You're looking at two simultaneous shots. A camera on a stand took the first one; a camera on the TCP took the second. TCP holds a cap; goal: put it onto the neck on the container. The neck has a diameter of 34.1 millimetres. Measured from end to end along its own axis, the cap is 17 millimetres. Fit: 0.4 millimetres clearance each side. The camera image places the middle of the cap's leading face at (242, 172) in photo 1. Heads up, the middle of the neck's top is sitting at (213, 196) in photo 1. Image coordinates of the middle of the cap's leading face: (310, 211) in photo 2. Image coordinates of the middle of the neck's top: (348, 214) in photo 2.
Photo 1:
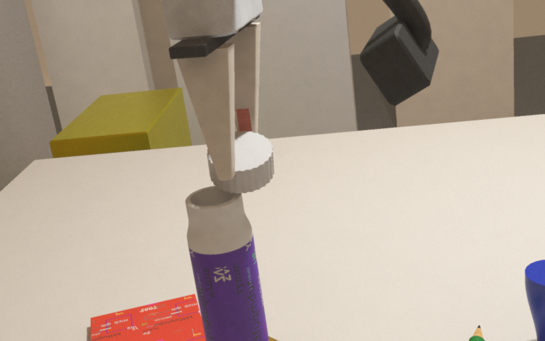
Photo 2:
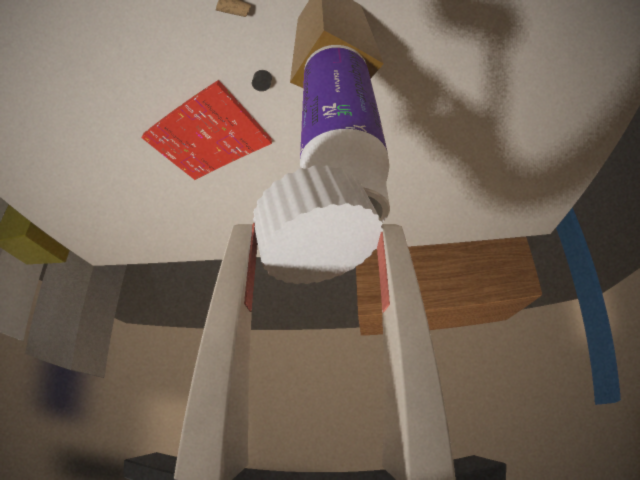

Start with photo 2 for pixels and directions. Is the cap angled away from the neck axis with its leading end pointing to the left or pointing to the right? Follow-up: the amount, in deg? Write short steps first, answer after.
Leading end at (310, 211)
10 mm back along its center line: (318, 233)
If it were straight, that would be at (309, 236)
The difference has a component of 8.7 px to the right
At about 3.09 px/mm, that's 8.7 / 3.09 = 2.8 mm
Its rear end leans asin(2.8 / 10) = 16° that way, so its leading end points to the left
Final answer: Left, 16°

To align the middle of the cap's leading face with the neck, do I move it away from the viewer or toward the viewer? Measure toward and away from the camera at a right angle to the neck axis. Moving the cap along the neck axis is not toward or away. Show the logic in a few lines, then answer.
Photo 2: leading end at (310, 211), neck at (348, 214)
Photo 1: leading end at (242, 172), neck at (213, 196)
Let g be the gap along the axis, d the offset away from photo 2's camera, and s the offset to the right in photo 2
s ≈ -13.9 mm
In photo 2 it looks -1.9 mm out along the axis: 0.83 g + 0.55 d + 0.04 s = -1.9
In photo 1 it looks 19.6 mm across the axis (right is positive): -0.94 d - 0.33 s = 19.6
Solving: g = 9.0 mm, d = -16.0 mm
Final answer: Away

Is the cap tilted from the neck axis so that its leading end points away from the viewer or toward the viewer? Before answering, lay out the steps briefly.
If it were straight, the cap would be seen about 56° from end-on
It's seen about 49° from end-on
Its rear end leans 56 - 49 = 7° toward the viewer, so its leading end points away from the viewer
Final answer: Away

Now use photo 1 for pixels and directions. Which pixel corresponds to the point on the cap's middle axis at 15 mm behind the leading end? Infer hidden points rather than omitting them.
(240, 152)

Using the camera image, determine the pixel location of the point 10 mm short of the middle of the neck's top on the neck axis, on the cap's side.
(210, 180)

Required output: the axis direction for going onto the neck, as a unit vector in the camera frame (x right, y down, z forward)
[0.13, 0.92, 0.36]

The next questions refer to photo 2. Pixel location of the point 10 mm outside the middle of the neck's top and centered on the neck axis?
(349, 236)

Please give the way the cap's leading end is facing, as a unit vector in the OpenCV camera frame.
[-0.26, -0.76, 0.60]

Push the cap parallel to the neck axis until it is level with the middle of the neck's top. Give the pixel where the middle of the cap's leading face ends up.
(310, 190)

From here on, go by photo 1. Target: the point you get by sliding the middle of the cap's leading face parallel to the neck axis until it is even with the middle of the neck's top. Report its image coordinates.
(244, 185)

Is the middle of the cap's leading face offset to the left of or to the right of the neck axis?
Right

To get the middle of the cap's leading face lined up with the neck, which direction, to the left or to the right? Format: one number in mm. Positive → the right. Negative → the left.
-19.4
